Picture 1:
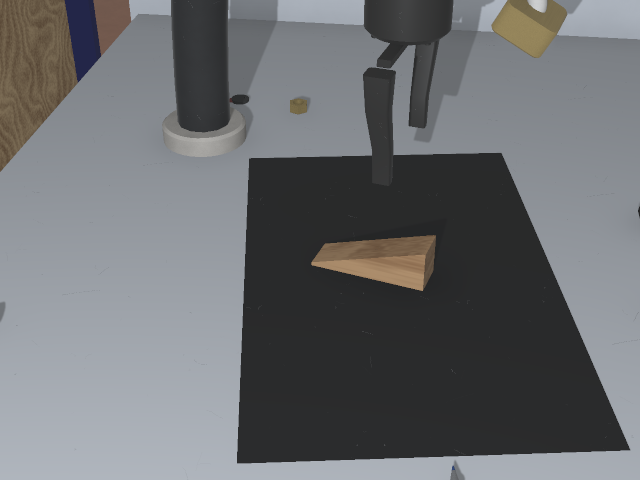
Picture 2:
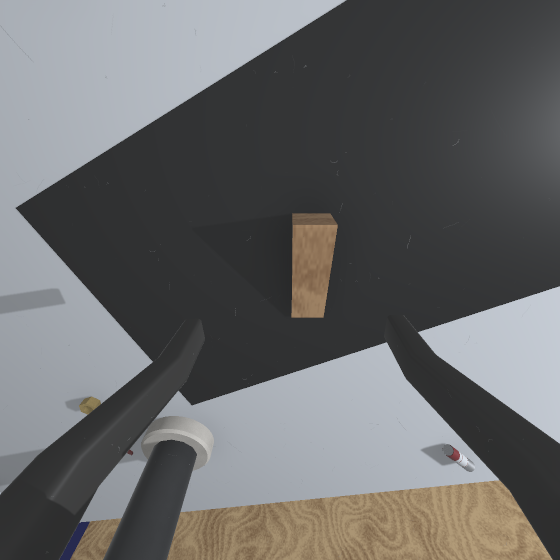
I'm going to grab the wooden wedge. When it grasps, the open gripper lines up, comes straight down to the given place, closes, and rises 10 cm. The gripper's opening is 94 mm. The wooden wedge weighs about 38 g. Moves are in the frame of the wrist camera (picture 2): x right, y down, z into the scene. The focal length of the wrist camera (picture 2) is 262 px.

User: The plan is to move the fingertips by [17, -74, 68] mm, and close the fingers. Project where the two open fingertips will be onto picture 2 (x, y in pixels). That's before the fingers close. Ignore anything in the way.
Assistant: [250, 219] and [372, 214]

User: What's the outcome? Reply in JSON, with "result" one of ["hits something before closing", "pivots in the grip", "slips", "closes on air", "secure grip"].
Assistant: {"result": "secure grip"}

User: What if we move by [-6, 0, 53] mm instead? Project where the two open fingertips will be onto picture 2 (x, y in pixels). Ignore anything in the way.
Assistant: [216, 316] and [347, 313]

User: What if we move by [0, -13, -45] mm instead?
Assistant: [165, 318] and [440, 313]

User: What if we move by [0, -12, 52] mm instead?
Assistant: [224, 299] and [356, 296]

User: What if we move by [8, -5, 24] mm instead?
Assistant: [227, 313] and [383, 310]

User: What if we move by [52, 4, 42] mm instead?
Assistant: [296, 324] and [438, 322]

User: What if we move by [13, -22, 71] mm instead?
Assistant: [246, 284] and [365, 282]

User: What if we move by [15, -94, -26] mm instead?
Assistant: [220, 119] and [448, 107]

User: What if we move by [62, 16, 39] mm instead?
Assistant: [312, 342] and [455, 340]
